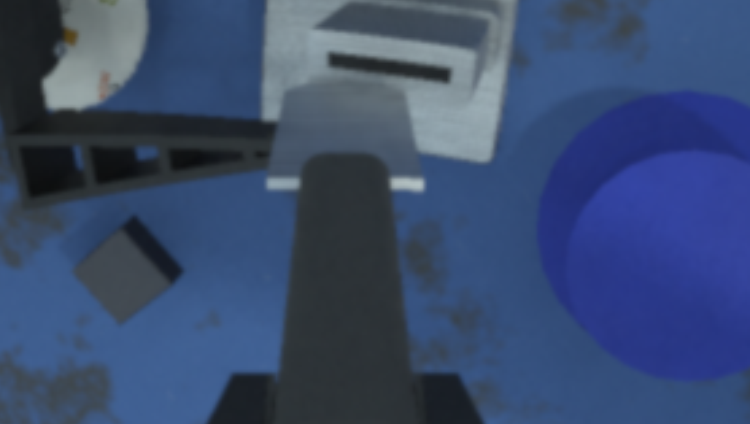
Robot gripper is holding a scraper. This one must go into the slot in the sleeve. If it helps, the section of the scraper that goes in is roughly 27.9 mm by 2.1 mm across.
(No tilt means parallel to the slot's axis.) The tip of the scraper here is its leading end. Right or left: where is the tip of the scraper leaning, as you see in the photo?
left
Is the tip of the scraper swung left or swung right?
It's swung left.
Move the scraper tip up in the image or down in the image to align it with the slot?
up
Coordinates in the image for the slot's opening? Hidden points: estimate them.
[389, 67]
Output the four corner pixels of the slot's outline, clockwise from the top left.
[328, 51], [452, 68], [450, 84], [327, 67]
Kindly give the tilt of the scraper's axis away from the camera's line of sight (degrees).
16°
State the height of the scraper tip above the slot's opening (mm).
2.3 mm
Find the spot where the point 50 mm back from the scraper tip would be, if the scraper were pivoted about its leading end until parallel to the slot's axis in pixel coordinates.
[285, 152]
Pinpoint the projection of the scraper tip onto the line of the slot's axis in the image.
[387, 69]
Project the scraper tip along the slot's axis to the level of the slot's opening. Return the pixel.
[346, 83]
